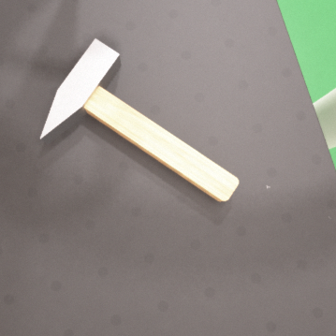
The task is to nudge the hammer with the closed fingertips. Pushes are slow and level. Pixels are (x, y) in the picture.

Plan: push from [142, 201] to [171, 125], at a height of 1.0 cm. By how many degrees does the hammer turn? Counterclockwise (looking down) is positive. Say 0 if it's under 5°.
25
